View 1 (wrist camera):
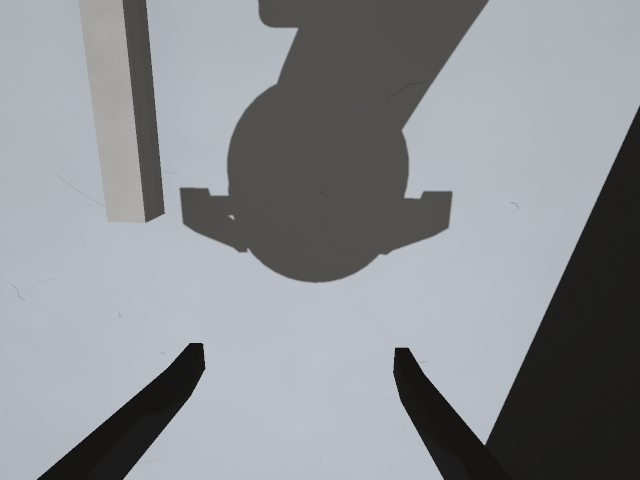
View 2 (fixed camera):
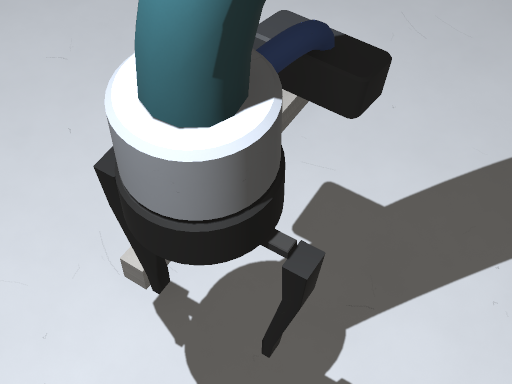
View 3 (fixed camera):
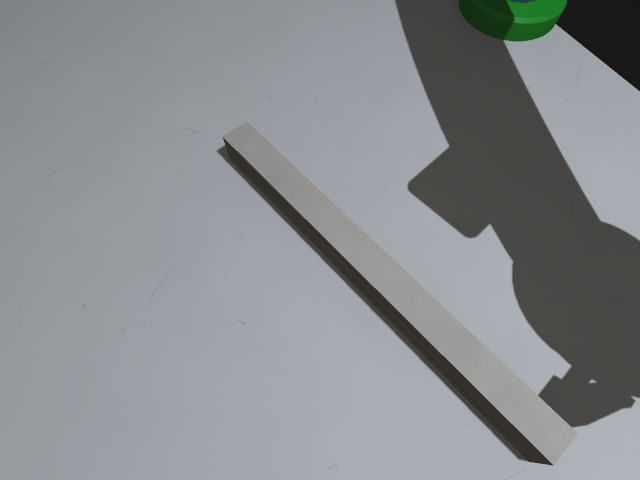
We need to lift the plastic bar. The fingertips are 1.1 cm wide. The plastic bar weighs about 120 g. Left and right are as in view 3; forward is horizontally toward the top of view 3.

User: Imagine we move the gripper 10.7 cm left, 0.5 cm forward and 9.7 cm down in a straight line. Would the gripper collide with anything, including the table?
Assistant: Yes.
